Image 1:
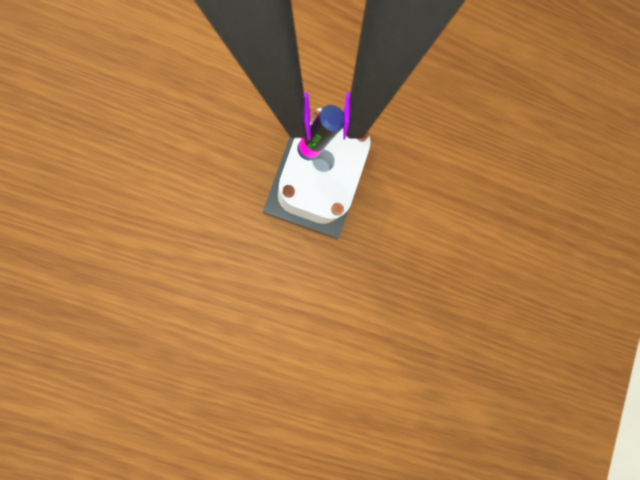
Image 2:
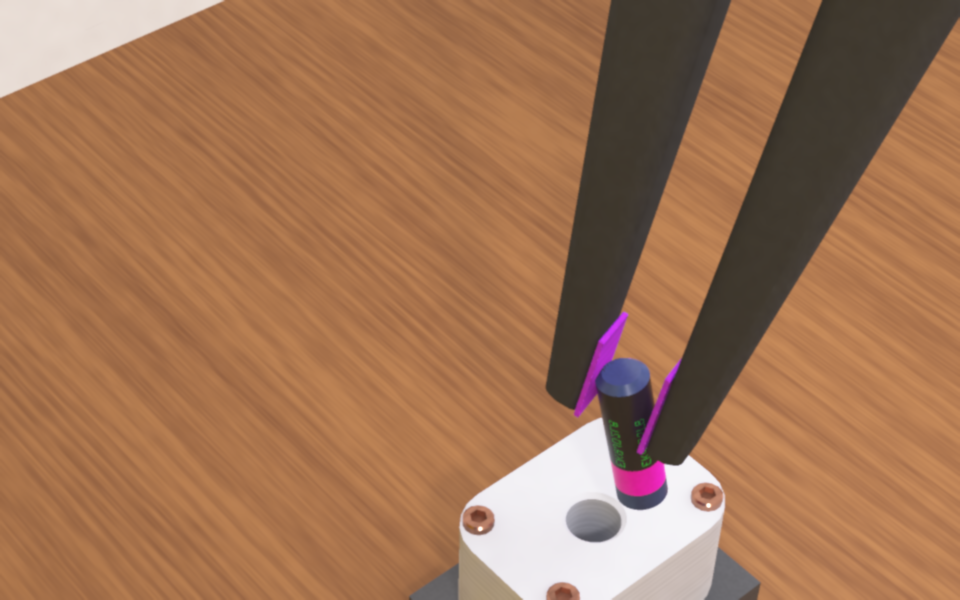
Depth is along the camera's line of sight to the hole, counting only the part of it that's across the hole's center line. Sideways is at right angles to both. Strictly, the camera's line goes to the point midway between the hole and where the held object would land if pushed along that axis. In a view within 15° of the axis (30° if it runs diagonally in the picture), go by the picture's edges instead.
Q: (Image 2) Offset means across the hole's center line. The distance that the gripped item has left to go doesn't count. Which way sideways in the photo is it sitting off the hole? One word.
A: right
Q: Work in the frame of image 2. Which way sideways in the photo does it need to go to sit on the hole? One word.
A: left
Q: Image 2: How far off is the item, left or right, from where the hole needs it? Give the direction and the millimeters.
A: 8.9 mm right
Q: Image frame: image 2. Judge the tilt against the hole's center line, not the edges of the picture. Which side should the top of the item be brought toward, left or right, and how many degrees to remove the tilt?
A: Right, 11.4°
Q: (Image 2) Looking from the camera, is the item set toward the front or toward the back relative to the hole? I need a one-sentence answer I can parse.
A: It is set toward the front.
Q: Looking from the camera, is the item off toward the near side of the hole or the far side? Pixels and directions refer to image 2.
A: Near side
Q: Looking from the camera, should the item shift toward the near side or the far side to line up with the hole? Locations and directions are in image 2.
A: Far side
